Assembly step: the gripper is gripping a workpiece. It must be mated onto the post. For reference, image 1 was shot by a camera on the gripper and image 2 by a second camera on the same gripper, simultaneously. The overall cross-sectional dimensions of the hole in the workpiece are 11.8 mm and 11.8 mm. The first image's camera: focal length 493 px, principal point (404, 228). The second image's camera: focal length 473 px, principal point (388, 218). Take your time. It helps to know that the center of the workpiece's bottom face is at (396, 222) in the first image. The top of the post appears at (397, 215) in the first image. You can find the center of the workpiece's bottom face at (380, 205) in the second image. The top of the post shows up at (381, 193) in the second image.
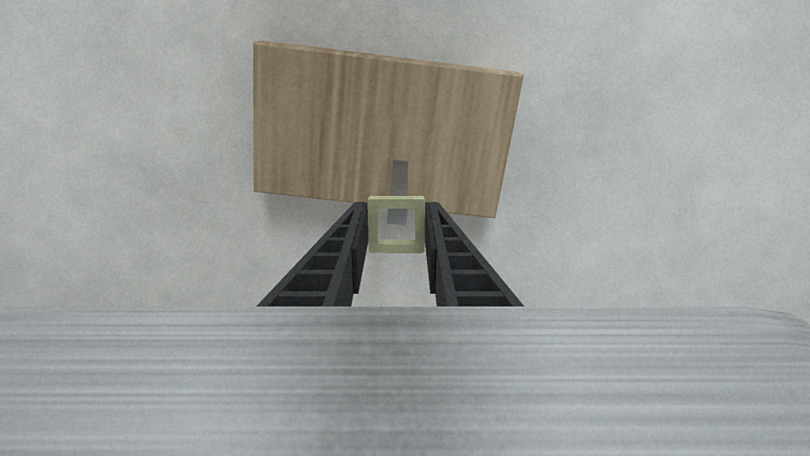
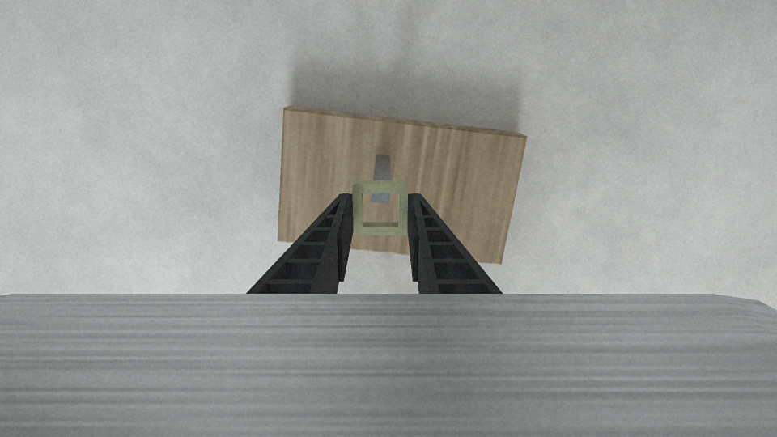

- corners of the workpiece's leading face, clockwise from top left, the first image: (368, 195), (424, 195), (424, 248), (369, 248)
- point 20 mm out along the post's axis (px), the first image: (395, 239)
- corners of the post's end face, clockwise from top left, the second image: (372, 183), (391, 185), (389, 204), (370, 201)
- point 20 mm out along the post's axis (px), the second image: (380, 210)
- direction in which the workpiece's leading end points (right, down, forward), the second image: [-0.01, -0.36, 0.93]
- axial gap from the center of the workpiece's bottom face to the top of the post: 10.1 mm
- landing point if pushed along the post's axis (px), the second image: (380, 197)
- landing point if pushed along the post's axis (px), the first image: (397, 211)
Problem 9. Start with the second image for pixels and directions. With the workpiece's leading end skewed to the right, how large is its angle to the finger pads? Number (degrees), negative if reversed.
0
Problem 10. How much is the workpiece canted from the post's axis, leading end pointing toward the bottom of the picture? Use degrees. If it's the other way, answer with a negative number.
-3
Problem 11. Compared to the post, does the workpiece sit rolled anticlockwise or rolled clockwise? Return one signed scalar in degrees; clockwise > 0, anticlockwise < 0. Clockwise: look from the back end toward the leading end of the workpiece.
-7
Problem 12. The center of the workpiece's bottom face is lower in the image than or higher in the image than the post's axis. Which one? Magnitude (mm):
1.5 mm lower
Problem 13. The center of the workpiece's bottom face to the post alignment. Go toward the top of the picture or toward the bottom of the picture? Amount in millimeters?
1.5 mm up
